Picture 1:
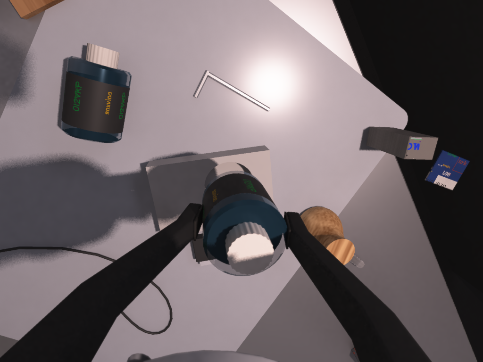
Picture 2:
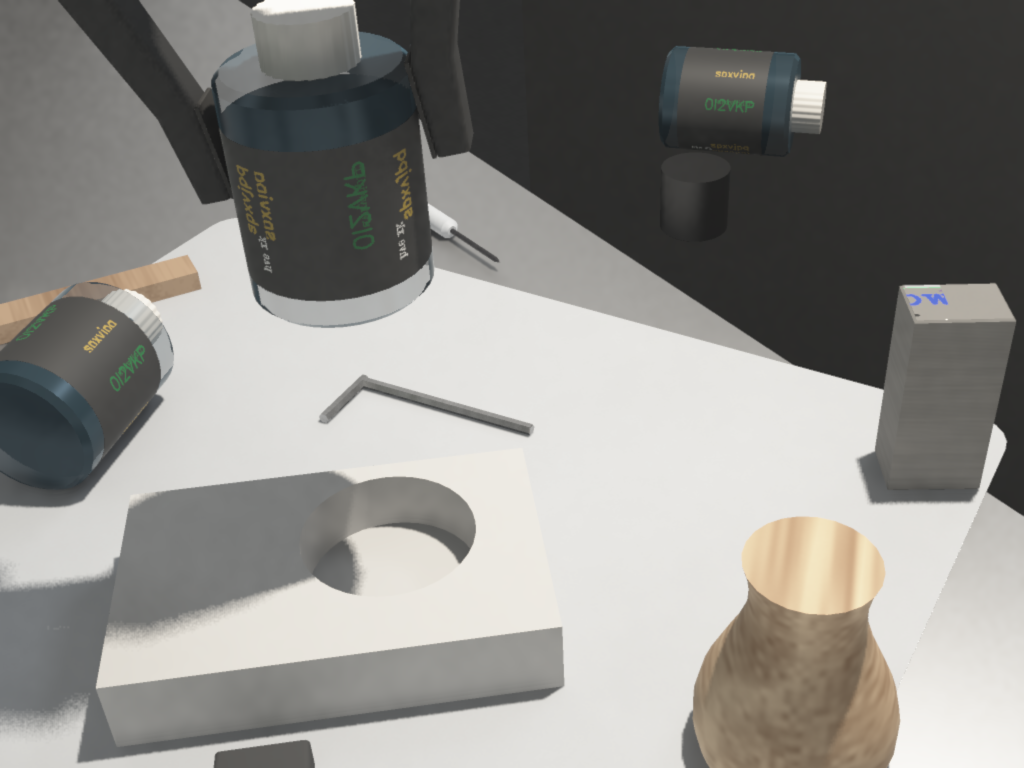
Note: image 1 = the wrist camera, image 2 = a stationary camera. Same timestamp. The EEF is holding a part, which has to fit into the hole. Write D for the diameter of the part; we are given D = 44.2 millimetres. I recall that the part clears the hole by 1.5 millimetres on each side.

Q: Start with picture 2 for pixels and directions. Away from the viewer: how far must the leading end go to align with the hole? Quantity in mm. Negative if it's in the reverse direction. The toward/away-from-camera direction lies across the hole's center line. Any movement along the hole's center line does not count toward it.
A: -14.8
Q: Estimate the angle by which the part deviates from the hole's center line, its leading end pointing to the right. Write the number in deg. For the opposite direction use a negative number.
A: 0
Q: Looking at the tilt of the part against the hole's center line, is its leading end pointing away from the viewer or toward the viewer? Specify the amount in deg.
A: 1° toward
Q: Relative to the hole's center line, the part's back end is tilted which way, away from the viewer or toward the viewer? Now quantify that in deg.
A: 1° away
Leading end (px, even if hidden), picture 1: (234,200)
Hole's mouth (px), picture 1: (229,186)
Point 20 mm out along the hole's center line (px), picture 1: (232,194)
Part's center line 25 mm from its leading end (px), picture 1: (239,215)
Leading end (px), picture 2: (344,283)
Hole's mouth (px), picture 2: (387,533)
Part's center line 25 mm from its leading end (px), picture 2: (330,190)
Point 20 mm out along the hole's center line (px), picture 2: (379,475)
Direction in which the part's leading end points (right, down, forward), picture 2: [0.05, 0.82, 0.57]
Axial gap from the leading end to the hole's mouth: 69.0 mm
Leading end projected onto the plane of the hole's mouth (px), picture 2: (376,498)
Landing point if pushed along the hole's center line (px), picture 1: (225,171)
